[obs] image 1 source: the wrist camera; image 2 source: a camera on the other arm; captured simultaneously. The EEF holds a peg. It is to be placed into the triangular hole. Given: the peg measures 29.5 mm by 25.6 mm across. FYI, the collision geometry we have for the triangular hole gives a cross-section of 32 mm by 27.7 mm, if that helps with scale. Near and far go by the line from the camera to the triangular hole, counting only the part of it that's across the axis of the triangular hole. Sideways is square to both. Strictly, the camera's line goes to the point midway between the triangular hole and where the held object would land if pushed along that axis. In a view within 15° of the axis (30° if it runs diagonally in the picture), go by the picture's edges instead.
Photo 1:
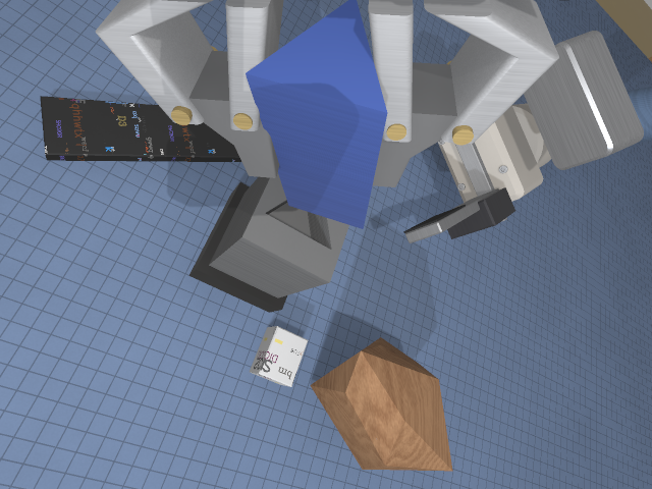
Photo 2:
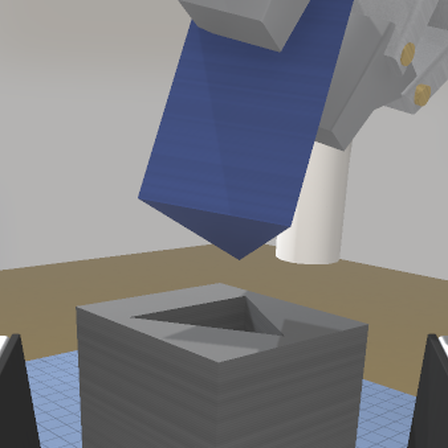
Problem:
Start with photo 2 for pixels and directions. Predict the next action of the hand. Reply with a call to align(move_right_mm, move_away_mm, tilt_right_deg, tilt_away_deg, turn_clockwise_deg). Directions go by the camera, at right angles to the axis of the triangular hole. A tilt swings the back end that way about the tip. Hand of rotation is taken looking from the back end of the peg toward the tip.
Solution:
align(-0.1, 2.8, -14, -27, 1)
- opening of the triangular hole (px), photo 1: [307, 213]
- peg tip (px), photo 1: [332, 197]
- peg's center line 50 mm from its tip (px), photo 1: [330, 121]
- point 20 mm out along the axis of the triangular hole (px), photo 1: [330, 197]
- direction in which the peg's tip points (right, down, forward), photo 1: [0.03, 0.29, 0.96]
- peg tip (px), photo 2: [222, 230]
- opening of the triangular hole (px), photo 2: [219, 315]
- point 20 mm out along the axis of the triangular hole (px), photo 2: [222, 215]
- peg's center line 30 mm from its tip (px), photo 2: [263, 87]
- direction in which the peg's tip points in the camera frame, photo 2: [-0.27, 0.96, -0.10]
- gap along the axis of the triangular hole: 17.6 mm
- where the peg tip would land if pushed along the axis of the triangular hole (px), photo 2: [219, 318]
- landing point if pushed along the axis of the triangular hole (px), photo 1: [312, 211]
